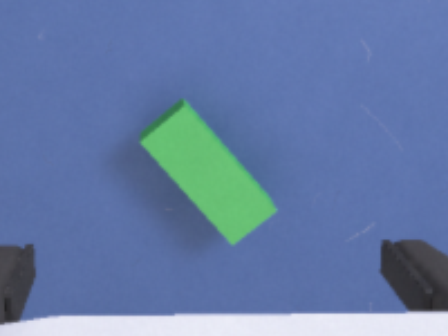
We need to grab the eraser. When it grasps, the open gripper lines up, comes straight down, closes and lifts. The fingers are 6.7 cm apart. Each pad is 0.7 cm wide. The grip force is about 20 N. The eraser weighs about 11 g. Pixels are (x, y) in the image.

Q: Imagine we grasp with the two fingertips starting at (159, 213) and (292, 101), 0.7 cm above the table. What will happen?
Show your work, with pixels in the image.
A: Way in: clear.
The fingers overlap it by 0.5 cm from their tips.
Width at the pads: 2.1 cm
Once gripped, the pads press on it head-on.
Weight: about 11 g
Center of mass: (207, 170), 0.0 cm horizontally from the middle of where it's gripped
The pads can hold that.
Answer: It's held firmly, and lifts cleanly.
